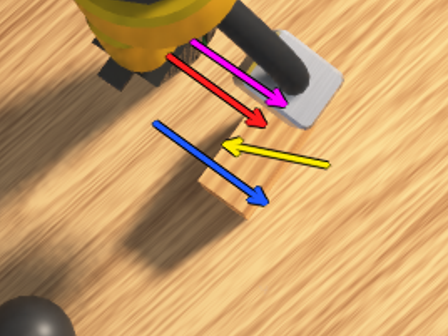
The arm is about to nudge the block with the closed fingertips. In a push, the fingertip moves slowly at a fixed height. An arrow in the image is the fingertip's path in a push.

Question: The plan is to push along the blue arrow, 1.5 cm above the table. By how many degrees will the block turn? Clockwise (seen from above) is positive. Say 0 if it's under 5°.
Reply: -56
